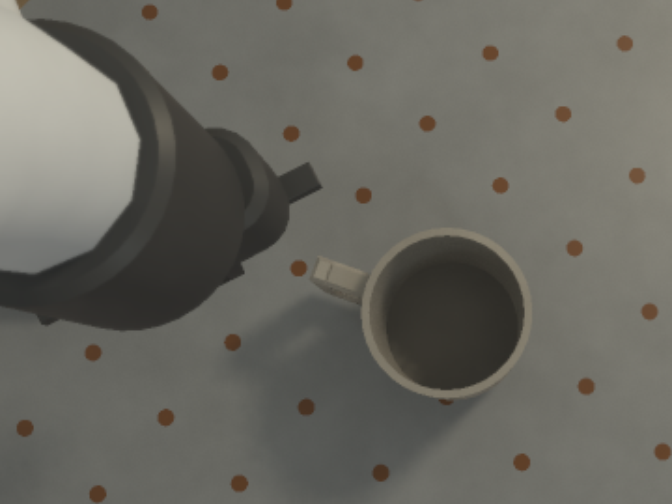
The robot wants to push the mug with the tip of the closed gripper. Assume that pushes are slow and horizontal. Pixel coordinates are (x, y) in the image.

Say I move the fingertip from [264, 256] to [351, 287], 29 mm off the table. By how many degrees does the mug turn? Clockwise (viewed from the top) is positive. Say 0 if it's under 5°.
0
